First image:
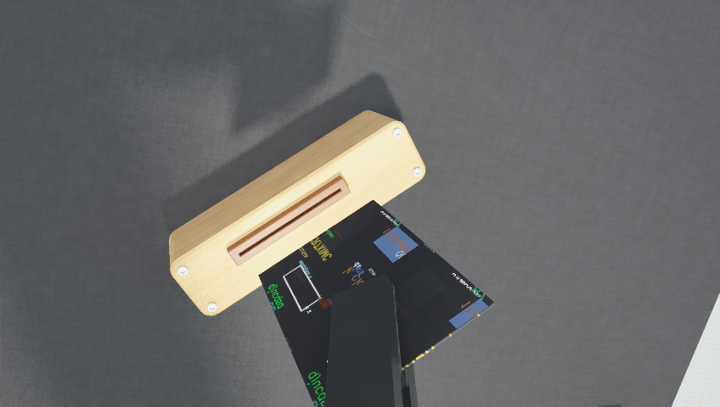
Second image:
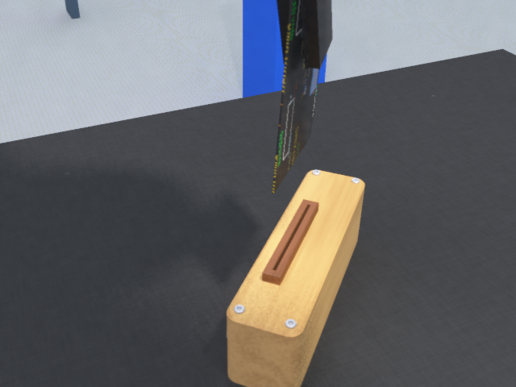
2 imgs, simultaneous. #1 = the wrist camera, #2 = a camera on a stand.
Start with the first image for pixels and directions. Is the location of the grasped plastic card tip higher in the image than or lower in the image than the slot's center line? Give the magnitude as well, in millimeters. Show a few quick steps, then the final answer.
Tip at [316, 237], slot at [290, 221]
Gap along the axis ≈ 36.5 mm
Pushed straight in, it lands at [296, 210]
Its miss has a component of 11.3 px toward the top of the picture
Scale that way ≈ 2.09 px/mm
Offset = 11.3 / 2.09 = 5.4 mm
=> 5.4 mm higher
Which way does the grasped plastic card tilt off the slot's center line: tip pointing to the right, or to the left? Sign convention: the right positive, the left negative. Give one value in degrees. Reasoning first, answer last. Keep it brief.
Tip at [316, 237]
50 mm back along its center line: [361, 297]
If it were straight, that would be at [357, 291]
The difference has a component of 4.1 px to the right
At about 3.06 px/mm, that's 4.1 / 3.06 = 1.3 mm
Its tail end leans asin(1.3 / 50) = 1° that way, so its tip points to the left
=> -1
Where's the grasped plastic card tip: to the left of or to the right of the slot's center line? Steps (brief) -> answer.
Tip at [316, 237], slot at [290, 221]
Gap along the axis ≈ 36.5 mm
Pushed straight in, it lands at [296, 210]
Its miss has a component of 5.9 px to the right
Scale that way ≈ 2.18 px/mm
Offset = 5.9 / 2.18 = 2.7 mm
=> right
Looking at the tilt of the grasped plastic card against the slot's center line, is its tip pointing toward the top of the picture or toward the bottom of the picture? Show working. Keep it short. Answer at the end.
Tip at [316, 237]
50 mm back along its center line: [361, 297]
If it were straight, that would be at [357, 291]
The difference has a component of 6.6 px toward the bottom of the picture
At about 2.89 px/mm, that's 6.6 / 2.89 = 2.3 mm
Its tail end leans asin(2.3 / 50) = 3° that way, so its tip points toward the top of the picture
=> up
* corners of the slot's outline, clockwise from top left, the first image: [240, 253], [338, 189], [340, 191], [242, 255]
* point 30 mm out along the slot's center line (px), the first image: [306, 245]
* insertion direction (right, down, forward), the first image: [-0.33, -0.28, 0.90]
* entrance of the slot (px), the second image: [292, 234]
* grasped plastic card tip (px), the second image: [292, 163]
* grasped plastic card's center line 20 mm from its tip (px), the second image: [297, 124]
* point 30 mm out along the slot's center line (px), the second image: [295, 182]
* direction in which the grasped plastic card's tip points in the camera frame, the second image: [-0.06, 0.81, 0.58]
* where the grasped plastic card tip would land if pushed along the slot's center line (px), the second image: [289, 227]
